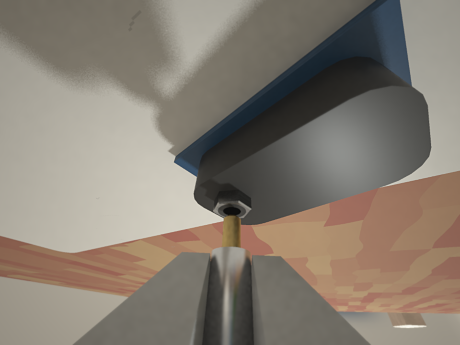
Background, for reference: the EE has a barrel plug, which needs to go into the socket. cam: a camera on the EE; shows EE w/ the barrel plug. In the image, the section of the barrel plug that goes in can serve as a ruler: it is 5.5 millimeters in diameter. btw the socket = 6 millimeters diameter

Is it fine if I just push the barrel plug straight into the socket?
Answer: Yes. It's lined up and straight, so push it straight in.
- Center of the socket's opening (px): (231, 211)
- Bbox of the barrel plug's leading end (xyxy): [226, 214, 238, 220]
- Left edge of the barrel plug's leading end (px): (226, 217)
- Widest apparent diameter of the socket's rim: 18 px
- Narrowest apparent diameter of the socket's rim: 9 px
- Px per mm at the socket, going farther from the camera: 1.5
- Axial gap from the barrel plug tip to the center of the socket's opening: 2.2 mm
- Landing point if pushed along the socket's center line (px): (232, 211)
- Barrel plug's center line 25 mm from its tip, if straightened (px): (228, 316)
